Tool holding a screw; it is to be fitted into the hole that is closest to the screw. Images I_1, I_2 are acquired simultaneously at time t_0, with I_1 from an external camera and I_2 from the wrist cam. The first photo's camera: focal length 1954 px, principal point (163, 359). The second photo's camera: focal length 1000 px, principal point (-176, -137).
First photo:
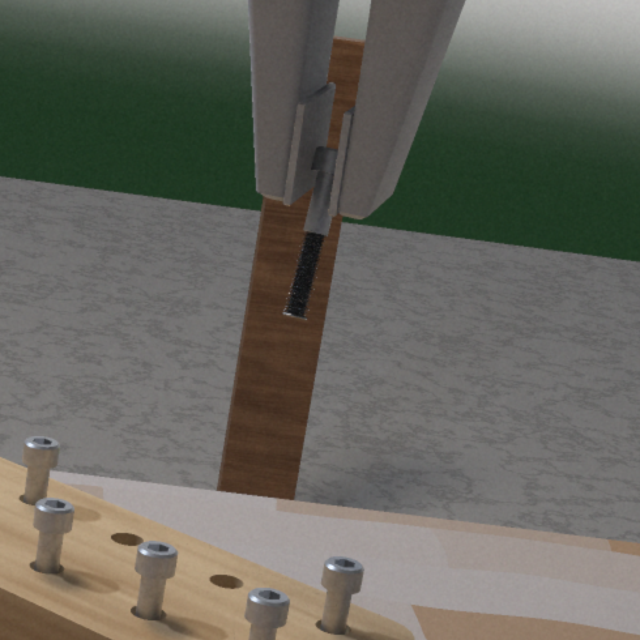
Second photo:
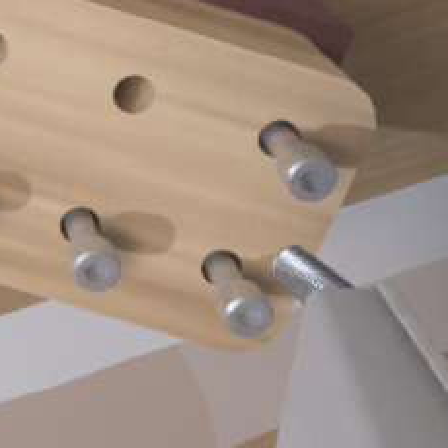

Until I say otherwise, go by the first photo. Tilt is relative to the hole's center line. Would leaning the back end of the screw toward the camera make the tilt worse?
No
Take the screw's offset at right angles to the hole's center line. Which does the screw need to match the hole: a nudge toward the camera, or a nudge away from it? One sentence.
It needs a nudge toward the camera.
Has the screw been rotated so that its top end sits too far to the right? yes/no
yes
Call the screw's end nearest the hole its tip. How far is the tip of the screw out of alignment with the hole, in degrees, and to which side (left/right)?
5 degrees, left
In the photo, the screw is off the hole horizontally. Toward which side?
The right side
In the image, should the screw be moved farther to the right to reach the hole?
No
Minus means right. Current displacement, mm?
-4 mm
